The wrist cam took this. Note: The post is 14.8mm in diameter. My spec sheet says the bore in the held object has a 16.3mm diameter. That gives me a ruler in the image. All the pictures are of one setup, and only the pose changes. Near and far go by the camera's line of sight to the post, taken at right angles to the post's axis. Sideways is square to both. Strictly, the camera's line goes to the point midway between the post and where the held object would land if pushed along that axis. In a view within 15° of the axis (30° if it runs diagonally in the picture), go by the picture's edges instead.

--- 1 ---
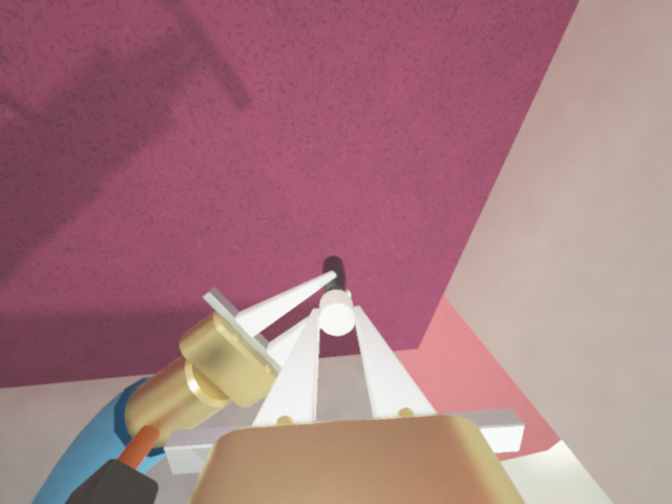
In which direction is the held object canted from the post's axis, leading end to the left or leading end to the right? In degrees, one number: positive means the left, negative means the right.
0
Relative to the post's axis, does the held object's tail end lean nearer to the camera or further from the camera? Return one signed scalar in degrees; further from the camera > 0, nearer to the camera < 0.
0
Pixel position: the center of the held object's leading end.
(336, 304)
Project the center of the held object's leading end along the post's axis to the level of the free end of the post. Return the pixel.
(335, 296)
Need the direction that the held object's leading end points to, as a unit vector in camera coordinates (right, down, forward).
[-0.03, -0.29, 0.96]
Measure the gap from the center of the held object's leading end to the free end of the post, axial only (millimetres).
11.3 mm

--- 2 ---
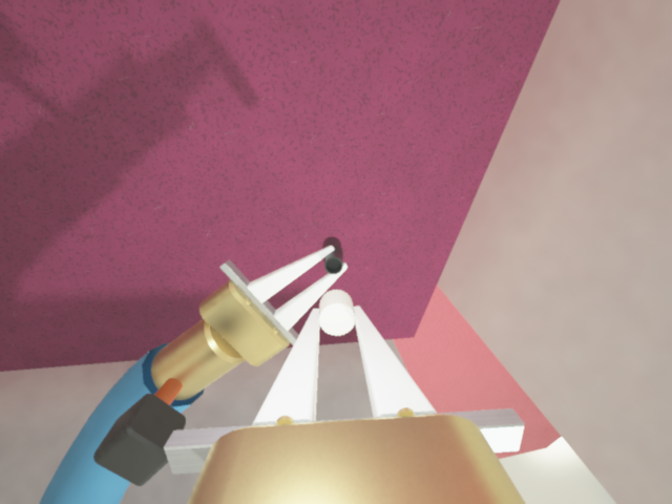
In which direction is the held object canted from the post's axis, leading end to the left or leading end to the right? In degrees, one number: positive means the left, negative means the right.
0
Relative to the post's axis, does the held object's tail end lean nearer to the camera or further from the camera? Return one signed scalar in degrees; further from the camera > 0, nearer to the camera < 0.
0
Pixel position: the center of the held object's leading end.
(336, 304)
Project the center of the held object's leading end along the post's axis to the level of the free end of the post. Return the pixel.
(334, 277)
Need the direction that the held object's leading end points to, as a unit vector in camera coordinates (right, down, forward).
[-0.03, -0.29, 0.96]
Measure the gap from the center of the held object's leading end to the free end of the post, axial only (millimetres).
44.1 mm

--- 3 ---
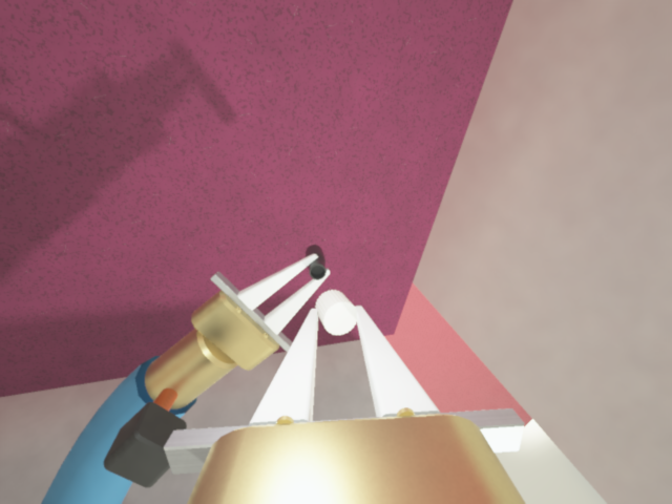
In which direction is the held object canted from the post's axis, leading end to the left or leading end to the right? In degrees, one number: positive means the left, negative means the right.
11
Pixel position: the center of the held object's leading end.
(331, 305)
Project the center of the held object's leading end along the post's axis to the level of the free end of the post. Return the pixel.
(322, 271)
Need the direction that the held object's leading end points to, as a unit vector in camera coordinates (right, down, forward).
[-0.32, -0.23, 0.92]
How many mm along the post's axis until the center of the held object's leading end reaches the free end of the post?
Unclear at this size: about 55 to 78 mm. A closer look would settle it.

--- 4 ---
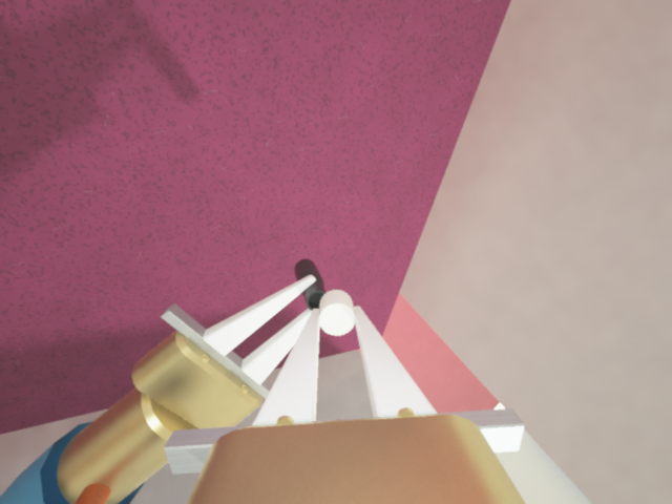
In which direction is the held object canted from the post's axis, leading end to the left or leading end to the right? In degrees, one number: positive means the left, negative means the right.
-11
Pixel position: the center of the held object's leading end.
(336, 304)
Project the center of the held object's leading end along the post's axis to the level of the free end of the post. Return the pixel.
(334, 301)
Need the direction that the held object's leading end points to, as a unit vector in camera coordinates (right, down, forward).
[-0.03, -0.29, 0.96]
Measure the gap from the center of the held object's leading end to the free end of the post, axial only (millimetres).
4.7 mm

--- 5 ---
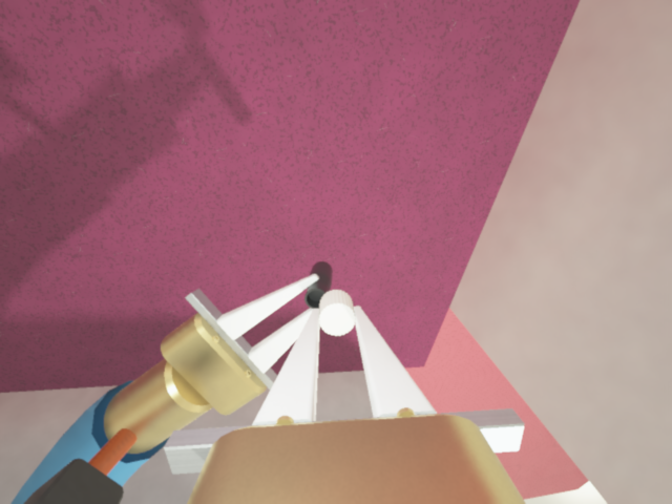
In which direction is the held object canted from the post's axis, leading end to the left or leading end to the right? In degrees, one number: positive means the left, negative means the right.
3
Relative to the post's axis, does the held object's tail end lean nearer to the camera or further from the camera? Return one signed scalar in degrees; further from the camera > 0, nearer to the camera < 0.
3
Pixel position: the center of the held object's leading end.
(336, 304)
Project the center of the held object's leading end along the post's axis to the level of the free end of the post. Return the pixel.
(336, 299)
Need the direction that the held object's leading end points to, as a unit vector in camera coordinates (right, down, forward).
[-0.03, -0.29, 0.96]
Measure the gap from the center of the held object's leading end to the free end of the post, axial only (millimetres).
7.7 mm

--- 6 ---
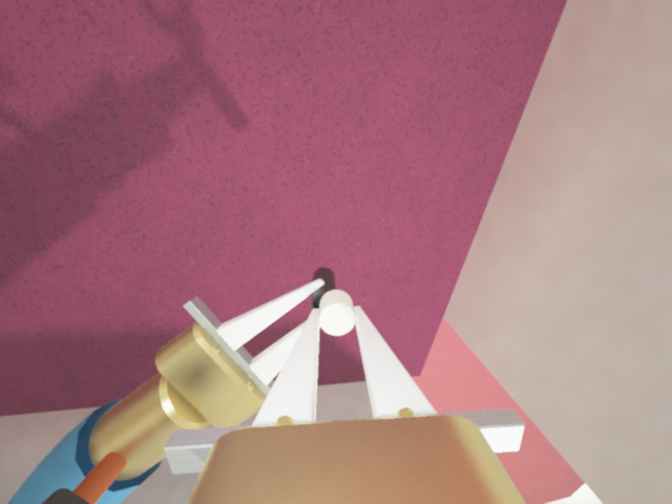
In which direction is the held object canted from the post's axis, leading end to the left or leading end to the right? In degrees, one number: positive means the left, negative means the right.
0
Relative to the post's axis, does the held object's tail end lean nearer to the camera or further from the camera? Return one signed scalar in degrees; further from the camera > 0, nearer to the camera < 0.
6
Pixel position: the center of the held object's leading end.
(336, 304)
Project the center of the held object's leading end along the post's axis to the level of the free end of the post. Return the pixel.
(336, 303)
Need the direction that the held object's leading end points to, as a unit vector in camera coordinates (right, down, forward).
[-0.03, -0.29, 0.96]
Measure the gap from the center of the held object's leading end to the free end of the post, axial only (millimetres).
2.0 mm
